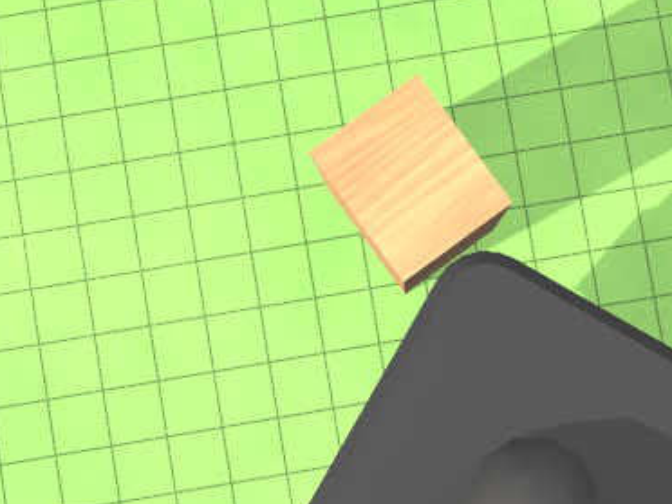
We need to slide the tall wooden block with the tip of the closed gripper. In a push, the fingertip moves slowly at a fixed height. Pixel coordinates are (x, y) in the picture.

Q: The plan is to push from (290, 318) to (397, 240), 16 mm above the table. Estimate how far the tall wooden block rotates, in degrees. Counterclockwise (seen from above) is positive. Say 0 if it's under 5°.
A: 25
